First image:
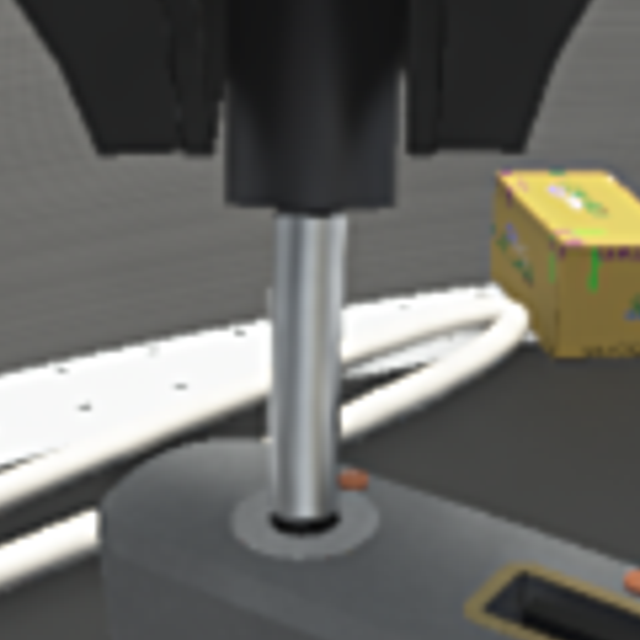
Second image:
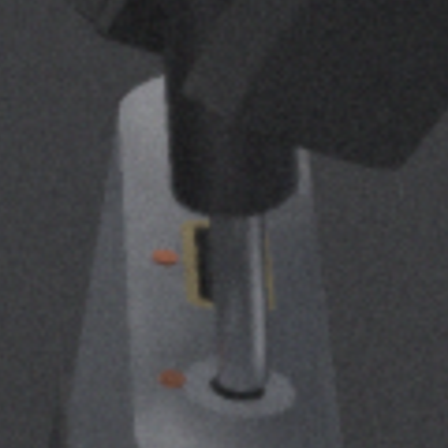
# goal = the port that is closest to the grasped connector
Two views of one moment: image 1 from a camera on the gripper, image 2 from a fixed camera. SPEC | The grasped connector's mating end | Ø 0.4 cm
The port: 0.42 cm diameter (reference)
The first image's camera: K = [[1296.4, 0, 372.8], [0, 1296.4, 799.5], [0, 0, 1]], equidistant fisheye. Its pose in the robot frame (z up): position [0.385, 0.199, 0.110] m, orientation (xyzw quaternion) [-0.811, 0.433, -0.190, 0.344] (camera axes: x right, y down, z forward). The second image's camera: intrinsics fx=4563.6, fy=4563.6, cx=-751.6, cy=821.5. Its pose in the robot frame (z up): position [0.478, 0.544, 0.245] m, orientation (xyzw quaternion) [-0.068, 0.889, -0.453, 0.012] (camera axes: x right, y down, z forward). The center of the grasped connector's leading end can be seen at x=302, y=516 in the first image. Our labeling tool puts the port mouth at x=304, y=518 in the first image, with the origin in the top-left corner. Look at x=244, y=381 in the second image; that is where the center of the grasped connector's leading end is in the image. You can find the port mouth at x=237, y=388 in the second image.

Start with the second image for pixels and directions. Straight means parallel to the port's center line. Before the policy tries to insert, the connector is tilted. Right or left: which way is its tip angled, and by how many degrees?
Right, 11 degrees

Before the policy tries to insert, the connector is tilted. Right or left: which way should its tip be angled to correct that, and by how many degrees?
Left, 11 degrees

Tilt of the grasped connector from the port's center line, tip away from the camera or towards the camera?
away

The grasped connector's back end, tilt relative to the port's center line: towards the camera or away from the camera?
towards

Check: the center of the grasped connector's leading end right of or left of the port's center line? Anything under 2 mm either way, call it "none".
none

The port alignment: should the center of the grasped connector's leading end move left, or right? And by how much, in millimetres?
0.5 mm left
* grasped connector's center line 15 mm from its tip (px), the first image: x=308, y=257
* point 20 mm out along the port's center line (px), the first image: x=298, y=187
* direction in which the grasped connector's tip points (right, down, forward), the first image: [-0.04, 0.86, 0.50]
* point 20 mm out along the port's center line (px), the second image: x=283, y=151
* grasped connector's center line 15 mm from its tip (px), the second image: x=236, y=216
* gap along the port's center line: 0.5 mm
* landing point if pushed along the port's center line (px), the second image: x=243, y=387
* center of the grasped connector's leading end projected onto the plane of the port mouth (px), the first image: x=303, y=523
